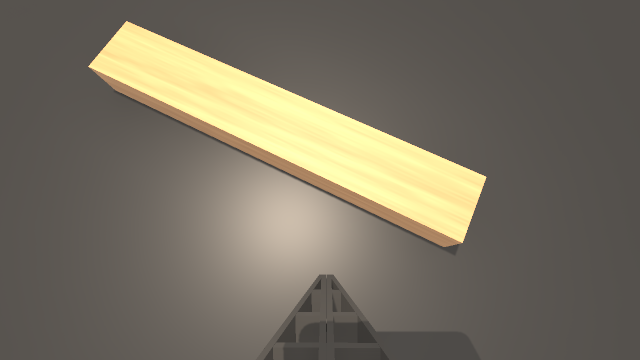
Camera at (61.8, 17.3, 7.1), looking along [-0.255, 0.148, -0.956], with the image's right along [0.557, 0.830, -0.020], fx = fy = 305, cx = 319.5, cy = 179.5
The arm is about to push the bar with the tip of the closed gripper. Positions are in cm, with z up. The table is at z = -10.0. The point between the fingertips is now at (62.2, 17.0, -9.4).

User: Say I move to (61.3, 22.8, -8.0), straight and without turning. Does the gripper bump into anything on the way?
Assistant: Yes
